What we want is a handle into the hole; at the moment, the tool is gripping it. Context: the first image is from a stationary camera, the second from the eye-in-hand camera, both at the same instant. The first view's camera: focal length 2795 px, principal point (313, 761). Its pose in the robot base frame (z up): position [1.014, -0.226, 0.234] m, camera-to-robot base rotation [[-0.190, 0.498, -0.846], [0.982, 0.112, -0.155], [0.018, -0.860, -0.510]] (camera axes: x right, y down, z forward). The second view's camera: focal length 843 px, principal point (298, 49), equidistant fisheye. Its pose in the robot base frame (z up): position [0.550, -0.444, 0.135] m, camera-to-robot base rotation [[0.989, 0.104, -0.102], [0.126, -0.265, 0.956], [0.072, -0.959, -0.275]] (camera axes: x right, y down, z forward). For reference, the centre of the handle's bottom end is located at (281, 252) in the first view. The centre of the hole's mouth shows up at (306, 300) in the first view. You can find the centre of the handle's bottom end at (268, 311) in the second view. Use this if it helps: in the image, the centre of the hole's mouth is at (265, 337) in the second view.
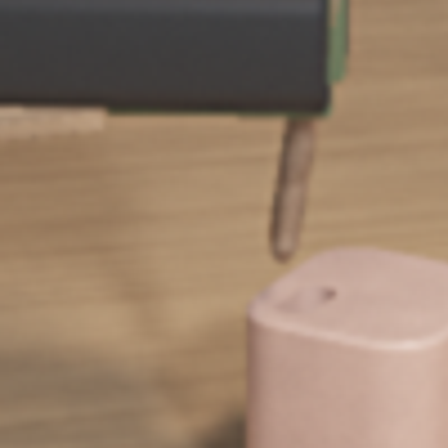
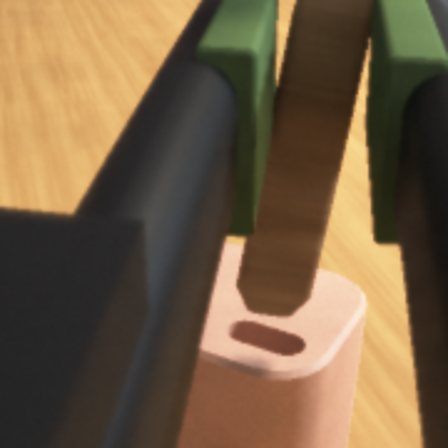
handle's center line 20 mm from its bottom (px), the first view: (297, 154)
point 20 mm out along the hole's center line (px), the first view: (308, 196)
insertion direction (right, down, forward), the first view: [-0.02, 0.86, 0.51]
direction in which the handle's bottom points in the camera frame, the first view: [-0.15, 0.77, 0.62]
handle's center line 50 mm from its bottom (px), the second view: (330, 29)
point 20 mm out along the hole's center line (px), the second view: (272, 244)
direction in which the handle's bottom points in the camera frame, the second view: [-0.20, 0.97, 0.13]
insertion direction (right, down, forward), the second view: [-0.07, 0.96, 0.28]
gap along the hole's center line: 9 mm
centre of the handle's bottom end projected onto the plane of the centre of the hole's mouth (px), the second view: (266, 352)
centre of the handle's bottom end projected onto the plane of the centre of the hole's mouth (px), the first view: (280, 299)
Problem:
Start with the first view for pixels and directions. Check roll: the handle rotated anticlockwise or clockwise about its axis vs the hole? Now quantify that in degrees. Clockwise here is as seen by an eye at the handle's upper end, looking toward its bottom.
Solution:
anticlockwise, 28°
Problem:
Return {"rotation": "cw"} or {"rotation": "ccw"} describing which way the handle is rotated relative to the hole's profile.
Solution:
{"rotation": "ccw"}
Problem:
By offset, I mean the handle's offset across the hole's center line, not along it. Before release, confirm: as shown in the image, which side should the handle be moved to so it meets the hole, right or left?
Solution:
Right
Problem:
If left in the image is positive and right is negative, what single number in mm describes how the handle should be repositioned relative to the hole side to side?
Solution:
-5 mm
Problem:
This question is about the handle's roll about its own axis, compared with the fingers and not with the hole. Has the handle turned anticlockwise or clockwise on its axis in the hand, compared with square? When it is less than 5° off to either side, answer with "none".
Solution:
anticlockwise
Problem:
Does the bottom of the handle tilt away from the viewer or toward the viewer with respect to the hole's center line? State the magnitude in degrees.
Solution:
away, 8°
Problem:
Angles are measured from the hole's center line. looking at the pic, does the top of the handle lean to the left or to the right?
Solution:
right
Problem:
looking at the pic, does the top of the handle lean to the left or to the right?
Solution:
right
